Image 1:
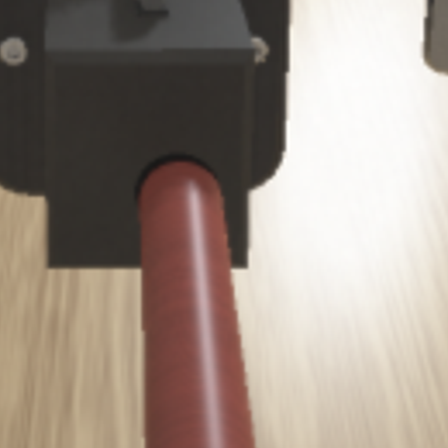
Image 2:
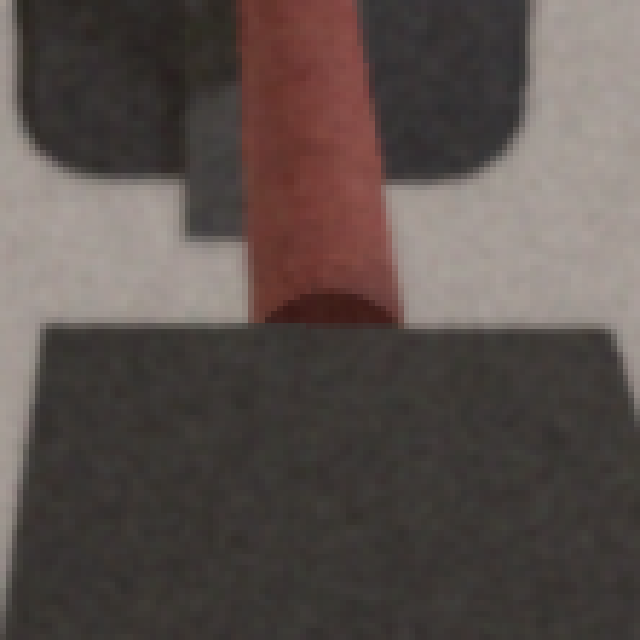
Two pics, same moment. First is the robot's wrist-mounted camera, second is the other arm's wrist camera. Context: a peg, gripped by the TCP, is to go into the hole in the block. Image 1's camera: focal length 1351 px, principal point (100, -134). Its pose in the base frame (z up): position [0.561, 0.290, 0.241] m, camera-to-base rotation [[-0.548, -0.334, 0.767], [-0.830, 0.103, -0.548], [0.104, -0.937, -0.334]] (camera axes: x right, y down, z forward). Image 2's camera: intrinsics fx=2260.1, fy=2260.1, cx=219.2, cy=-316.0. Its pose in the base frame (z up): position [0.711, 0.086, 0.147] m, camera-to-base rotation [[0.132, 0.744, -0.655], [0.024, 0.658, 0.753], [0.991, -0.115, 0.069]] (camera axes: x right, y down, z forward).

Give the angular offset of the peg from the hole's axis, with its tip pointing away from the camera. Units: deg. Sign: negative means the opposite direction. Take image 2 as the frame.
-2

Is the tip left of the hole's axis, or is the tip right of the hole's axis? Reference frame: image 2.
Right

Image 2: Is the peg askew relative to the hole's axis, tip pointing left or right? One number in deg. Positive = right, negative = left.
0

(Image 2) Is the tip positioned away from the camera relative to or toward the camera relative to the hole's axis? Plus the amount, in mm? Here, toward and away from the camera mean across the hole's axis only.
Away, 0.6 mm

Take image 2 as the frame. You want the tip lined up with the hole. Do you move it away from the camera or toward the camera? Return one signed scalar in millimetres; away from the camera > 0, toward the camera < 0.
-0.6
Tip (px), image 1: (180, 199)
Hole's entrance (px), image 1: (177, 192)
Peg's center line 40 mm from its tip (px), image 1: (198, 436)
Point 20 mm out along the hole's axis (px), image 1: (189, 284)
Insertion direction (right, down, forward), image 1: [-0.01, -0.24, 0.97]
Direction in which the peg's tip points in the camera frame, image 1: [0.02, -0.24, 0.97]
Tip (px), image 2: (329, 363)
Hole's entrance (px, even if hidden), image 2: (255, 464)
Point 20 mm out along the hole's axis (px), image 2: (250, 262)
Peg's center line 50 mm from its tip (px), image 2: (298, 17)
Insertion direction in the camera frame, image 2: [0.00, 0.27, -0.96]
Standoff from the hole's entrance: 9.8 mm
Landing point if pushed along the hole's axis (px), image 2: (338, 470)
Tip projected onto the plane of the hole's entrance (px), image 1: (175, 159)
